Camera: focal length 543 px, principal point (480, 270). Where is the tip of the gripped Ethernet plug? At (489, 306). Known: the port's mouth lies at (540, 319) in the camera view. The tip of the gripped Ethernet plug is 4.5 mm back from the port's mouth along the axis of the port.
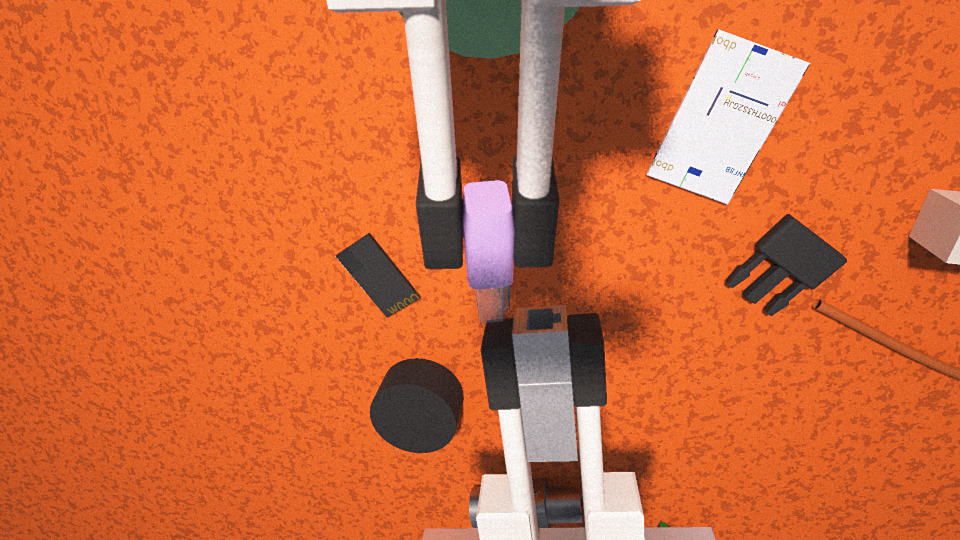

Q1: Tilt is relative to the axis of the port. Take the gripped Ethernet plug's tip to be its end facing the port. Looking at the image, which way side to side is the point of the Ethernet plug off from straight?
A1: Left
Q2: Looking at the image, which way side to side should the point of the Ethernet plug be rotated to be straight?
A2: Right
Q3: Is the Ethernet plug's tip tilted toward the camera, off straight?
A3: No.
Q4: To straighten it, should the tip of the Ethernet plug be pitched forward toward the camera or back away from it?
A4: The tip should be pitched forward toward the camera.
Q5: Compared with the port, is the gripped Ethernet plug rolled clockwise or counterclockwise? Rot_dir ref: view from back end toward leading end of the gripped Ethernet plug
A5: counterclockwise
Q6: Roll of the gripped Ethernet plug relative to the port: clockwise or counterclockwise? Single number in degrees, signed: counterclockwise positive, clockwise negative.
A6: 10
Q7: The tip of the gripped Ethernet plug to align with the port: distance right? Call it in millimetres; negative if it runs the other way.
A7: 14
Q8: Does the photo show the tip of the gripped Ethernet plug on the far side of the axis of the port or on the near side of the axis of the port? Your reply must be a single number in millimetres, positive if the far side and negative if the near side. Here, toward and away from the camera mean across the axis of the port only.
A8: 2
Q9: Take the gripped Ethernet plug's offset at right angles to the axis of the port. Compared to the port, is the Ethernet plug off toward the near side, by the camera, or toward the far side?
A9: Toward the far side, 2 mm.
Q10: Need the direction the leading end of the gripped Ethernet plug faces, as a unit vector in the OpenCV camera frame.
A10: [0.02, 0.69, 0.73]
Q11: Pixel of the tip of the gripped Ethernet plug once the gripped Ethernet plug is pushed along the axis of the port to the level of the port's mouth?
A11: (491, 320)
